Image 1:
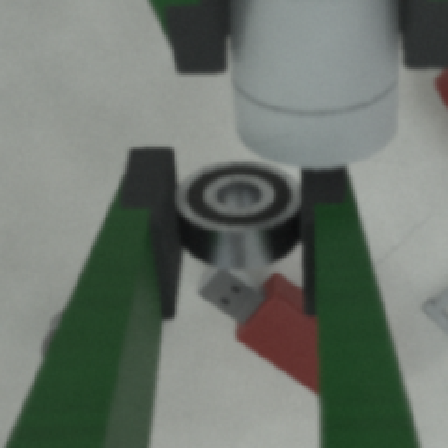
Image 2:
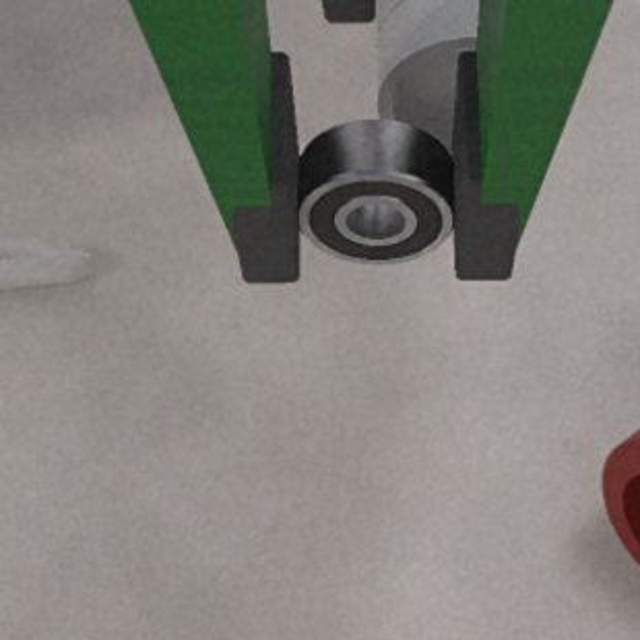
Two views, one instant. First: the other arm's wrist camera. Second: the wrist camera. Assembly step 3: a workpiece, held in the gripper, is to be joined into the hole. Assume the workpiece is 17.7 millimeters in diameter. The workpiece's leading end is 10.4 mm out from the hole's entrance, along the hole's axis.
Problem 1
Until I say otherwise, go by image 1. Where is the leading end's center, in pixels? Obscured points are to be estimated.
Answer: [239, 194]
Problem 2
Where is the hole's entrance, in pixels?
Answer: [316, 123]
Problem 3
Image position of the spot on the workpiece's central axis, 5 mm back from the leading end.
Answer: [240, 223]
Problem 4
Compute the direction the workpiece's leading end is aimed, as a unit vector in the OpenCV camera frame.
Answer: [0.02, -0.75, -0.66]
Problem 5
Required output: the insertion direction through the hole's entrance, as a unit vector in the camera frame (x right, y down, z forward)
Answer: [-0.01, -0.74, -0.67]
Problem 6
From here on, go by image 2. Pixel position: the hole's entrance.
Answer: [470, 103]
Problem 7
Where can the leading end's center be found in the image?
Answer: [376, 171]
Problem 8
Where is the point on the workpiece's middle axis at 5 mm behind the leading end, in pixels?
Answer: [376, 208]
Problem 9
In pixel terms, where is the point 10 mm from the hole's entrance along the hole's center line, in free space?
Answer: [474, 175]
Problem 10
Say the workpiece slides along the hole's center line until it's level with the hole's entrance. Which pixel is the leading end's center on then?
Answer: [375, 95]
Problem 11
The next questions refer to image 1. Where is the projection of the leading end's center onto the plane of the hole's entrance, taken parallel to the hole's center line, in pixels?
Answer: [234, 131]
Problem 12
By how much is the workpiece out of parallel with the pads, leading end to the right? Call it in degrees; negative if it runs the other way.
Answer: 2
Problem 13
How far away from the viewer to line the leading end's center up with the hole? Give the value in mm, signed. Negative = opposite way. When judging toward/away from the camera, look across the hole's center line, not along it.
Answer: 1.1
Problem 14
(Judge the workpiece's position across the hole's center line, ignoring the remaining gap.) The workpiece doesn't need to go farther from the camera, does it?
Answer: Yes, it does.
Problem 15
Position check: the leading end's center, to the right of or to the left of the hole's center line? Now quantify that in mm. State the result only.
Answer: left, 11.2 mm
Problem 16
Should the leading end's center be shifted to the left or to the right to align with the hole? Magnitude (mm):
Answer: right, 11.2 mm
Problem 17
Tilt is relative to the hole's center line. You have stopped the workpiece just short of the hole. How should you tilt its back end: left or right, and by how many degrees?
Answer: Right, 2°
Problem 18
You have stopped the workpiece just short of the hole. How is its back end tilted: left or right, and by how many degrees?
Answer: Left, 2°
